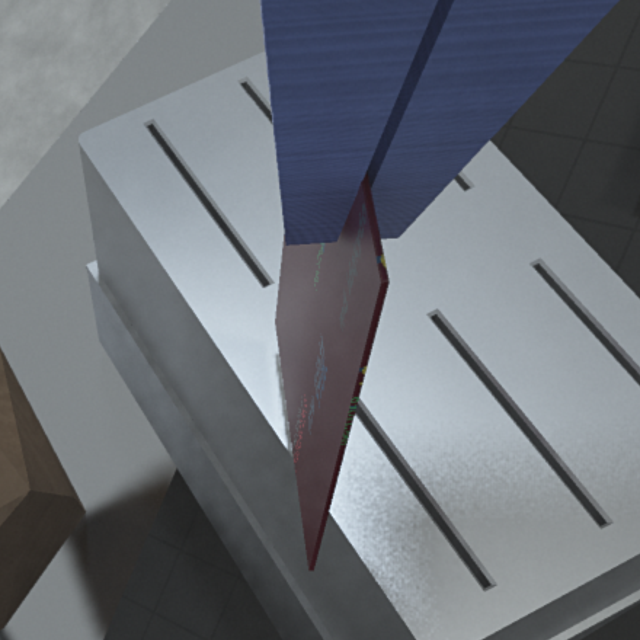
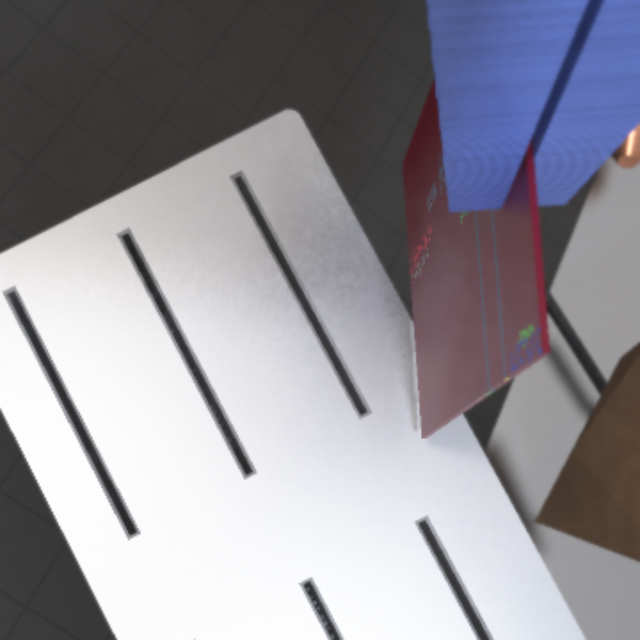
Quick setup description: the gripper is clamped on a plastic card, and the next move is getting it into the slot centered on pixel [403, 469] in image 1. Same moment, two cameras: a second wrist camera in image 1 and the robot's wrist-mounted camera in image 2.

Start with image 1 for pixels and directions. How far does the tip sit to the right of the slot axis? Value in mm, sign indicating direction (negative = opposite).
-21.6
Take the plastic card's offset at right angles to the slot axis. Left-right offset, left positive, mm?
21.6 mm
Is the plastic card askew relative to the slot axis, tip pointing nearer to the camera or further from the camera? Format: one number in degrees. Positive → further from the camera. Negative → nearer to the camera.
0
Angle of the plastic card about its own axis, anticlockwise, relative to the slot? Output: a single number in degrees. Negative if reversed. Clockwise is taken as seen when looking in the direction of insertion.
-24
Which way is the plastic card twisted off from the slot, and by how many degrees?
Clockwise, 24°
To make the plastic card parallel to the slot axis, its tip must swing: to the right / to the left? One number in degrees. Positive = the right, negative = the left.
0
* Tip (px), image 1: (293, 439)
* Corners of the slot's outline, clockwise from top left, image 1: (326, 370), (333, 367), (490, 580), (482, 584)
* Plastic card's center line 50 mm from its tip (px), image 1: (318, 281)
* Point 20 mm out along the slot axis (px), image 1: (423, 419)
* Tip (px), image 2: (414, 299)
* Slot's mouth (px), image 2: (300, 293)
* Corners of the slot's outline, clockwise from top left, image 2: (235, 181), (242, 177), (366, 408), (359, 411)
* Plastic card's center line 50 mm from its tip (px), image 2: (464, 217)
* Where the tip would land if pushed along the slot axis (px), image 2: (408, 309)
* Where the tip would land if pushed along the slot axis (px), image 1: (290, 457)
